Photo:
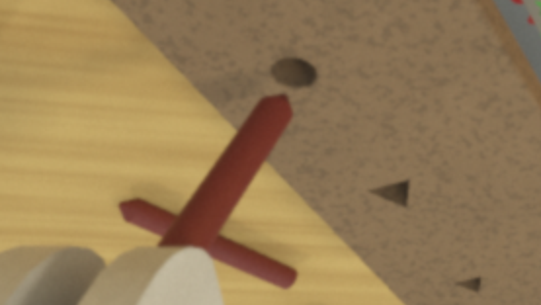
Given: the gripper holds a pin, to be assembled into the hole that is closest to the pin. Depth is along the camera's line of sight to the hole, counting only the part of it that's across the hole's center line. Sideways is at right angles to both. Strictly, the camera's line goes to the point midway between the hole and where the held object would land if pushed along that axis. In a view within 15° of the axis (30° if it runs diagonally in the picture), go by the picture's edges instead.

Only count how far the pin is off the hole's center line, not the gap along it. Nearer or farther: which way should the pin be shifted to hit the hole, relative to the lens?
Farther

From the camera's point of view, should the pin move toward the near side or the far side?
Toward the far side.

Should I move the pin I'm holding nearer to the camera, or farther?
I should move it farther.

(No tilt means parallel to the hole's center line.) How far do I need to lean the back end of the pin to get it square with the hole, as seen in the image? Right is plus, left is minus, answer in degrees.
12.6°

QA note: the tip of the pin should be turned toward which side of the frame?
Left

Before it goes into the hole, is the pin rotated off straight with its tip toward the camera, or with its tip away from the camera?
It's rotated with its tip away from the camera.

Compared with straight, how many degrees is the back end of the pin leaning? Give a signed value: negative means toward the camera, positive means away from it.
-6.7°
